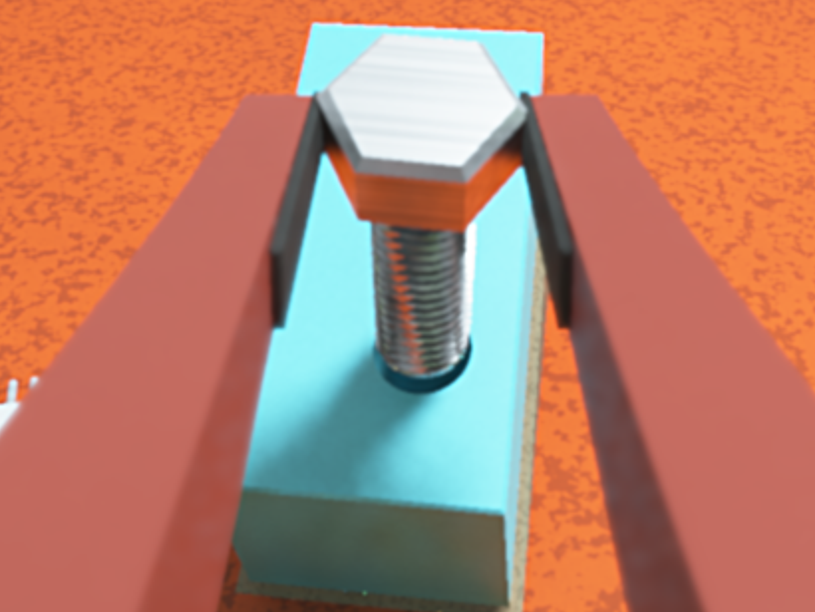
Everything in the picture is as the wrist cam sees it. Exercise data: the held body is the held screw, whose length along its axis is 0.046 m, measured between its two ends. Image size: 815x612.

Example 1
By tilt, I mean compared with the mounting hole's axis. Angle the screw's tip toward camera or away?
away
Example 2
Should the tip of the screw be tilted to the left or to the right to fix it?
The tip should be tilted to the right.
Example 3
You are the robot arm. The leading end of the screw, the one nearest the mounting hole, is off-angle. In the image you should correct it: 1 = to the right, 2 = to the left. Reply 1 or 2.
1
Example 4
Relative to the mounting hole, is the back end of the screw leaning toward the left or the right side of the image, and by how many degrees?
Toward the right side, 4 degrees
